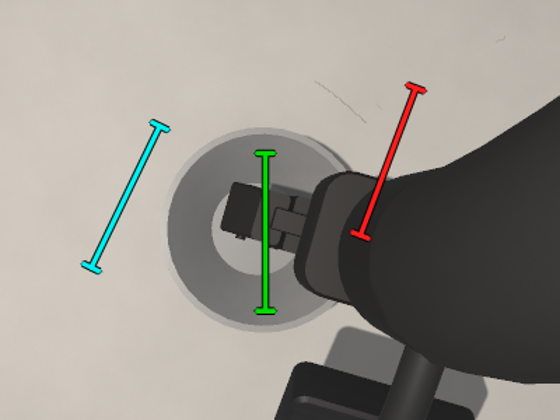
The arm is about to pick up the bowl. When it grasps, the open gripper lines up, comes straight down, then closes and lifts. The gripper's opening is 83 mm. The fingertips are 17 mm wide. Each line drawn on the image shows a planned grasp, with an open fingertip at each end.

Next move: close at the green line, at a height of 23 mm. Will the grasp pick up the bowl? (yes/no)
no
